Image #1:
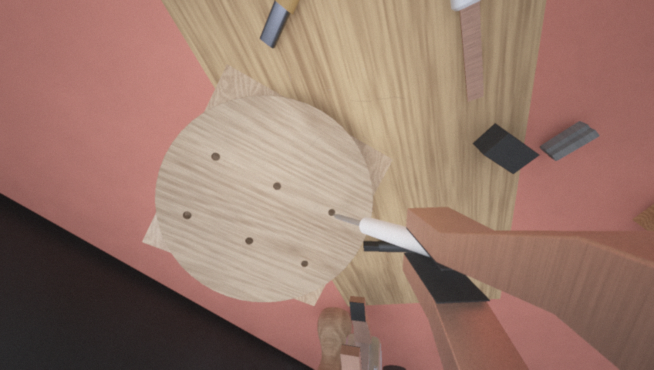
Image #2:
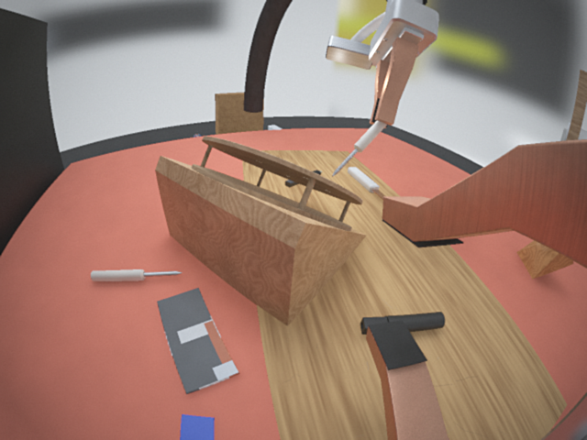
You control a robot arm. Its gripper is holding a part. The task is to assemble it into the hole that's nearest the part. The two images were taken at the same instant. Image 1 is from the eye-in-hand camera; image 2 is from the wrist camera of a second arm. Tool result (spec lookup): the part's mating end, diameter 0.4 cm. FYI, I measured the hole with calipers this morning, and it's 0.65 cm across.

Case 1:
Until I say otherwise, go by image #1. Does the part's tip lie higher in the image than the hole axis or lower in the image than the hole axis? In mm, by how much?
higher, 0.9 mm
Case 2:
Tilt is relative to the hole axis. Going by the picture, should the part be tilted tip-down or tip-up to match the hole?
tip-up
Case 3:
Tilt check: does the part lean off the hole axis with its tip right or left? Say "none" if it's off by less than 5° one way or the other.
left
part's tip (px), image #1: (333, 215)
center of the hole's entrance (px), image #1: (331, 212)
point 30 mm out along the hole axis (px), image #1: (339, 223)
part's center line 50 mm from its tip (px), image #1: (375, 228)
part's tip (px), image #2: (332, 176)
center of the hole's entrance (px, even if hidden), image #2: (328, 187)
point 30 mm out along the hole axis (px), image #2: (339, 160)
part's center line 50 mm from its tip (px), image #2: (363, 143)
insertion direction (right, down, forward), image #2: [-0.38, 0.92, 0.10]
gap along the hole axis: 11.5 mm
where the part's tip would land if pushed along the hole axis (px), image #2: (327, 187)
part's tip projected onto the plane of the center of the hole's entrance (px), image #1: (330, 211)
